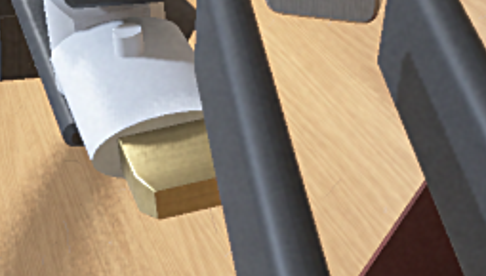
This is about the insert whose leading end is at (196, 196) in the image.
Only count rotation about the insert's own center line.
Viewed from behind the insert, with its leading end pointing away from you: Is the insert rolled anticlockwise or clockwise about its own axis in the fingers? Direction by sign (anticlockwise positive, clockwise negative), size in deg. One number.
-8.0
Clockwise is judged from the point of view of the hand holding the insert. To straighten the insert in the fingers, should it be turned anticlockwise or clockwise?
anticlockwise
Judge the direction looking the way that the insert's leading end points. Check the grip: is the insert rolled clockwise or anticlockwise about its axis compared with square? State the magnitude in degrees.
clockwise, 8.0 degrees
